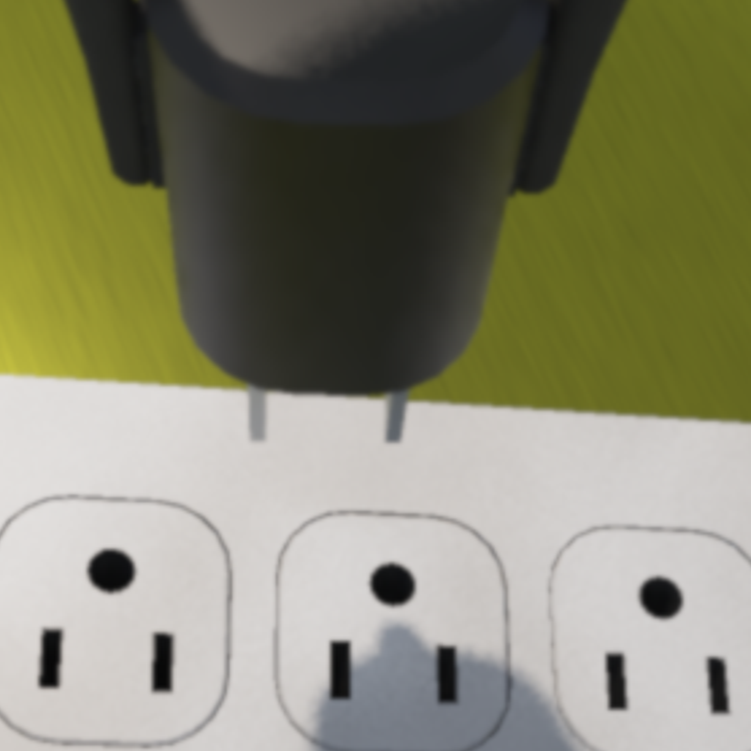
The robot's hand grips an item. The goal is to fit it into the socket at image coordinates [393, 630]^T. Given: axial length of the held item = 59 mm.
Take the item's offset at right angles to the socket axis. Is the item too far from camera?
Yes
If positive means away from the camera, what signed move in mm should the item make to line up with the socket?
-5 mm
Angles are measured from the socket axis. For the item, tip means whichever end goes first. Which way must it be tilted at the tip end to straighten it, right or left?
left
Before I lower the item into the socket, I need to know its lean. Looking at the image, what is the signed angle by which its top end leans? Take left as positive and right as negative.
6°
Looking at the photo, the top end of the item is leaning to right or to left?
left
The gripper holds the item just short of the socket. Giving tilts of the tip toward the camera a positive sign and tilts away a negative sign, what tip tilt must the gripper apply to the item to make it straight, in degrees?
+3°
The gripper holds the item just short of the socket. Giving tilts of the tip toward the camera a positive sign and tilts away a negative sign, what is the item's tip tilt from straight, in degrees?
-3°
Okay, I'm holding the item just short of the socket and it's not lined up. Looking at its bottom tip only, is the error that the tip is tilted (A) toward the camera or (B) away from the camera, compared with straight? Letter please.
B
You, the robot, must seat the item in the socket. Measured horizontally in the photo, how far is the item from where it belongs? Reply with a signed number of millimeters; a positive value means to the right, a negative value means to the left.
-17 mm
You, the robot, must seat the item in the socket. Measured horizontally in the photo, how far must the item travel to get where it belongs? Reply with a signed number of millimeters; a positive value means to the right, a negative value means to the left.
+17 mm
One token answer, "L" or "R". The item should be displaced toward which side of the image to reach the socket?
R
